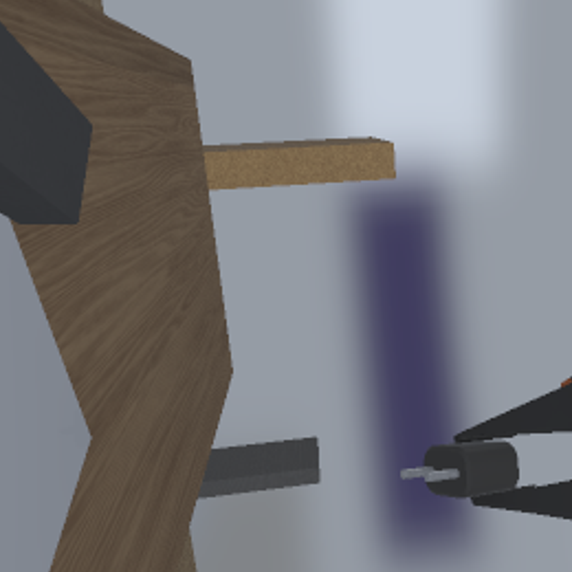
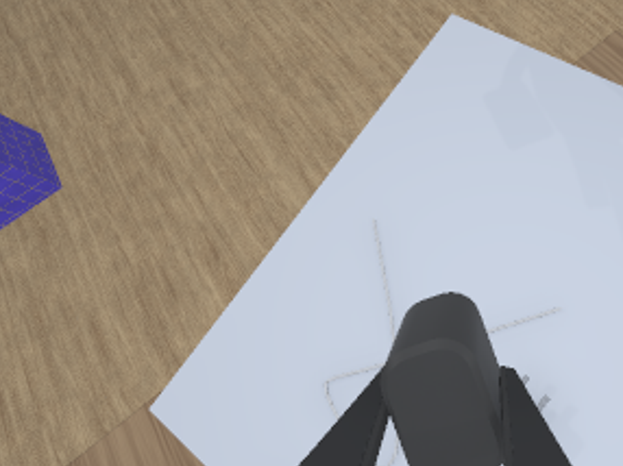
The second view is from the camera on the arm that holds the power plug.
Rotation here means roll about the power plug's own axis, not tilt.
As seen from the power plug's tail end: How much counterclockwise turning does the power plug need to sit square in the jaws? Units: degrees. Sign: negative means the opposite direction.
-20
